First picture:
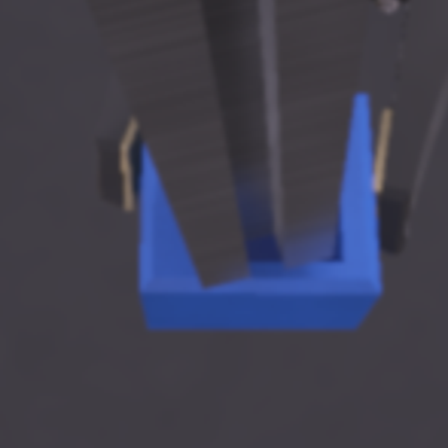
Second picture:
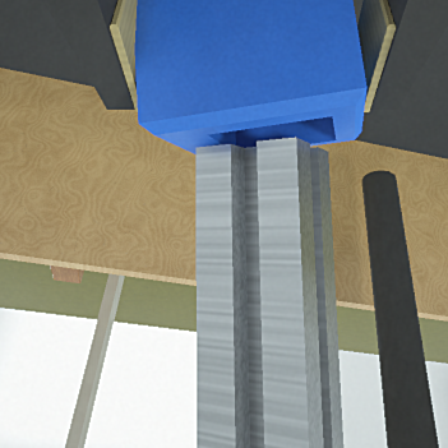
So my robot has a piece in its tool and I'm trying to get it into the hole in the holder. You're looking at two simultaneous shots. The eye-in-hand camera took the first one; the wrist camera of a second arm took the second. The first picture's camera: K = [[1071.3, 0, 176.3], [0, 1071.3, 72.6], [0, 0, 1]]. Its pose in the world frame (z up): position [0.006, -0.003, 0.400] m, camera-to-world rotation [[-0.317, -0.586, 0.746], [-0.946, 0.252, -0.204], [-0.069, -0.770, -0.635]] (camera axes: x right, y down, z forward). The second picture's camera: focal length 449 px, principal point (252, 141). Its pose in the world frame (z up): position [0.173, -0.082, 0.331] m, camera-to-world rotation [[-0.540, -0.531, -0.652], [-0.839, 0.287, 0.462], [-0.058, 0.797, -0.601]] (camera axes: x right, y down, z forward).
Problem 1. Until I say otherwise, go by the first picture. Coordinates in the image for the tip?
(251, 210)
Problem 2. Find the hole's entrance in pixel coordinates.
(270, 194)
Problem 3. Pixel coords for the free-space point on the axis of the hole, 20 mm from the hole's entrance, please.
(279, 150)
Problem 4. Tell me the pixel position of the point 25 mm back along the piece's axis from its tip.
(244, 160)
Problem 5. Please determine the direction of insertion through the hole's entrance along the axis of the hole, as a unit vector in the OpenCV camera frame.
[0.02, 0.41, 0.91]
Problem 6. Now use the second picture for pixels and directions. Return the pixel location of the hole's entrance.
(278, 137)
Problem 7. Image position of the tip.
(265, 149)
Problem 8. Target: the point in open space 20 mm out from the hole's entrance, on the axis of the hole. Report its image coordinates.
(290, 244)
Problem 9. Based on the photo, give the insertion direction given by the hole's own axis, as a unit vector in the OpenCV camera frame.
[-0.10, -0.97, 0.21]
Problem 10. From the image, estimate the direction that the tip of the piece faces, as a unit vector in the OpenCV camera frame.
[-0.02, -0.99, 0.17]
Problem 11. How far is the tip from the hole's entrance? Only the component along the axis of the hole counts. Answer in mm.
1.3 mm
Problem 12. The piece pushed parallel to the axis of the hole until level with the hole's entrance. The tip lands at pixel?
(264, 143)
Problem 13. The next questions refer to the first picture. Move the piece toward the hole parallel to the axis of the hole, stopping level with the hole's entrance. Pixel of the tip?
(250, 213)
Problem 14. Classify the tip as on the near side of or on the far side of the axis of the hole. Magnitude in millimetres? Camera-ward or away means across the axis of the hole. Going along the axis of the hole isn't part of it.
Near side, 3.7 mm
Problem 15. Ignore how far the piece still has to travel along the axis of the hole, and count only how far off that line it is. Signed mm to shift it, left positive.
-2.5 mm
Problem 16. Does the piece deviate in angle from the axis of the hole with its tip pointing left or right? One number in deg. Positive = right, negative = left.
4.4
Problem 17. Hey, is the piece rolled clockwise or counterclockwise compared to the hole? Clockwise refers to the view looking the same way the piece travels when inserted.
Counterclockwise
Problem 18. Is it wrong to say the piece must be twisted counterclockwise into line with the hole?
Yes
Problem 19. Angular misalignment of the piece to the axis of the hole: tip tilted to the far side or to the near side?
Far side
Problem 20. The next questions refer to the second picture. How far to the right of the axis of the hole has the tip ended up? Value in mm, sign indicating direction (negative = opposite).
-2.6
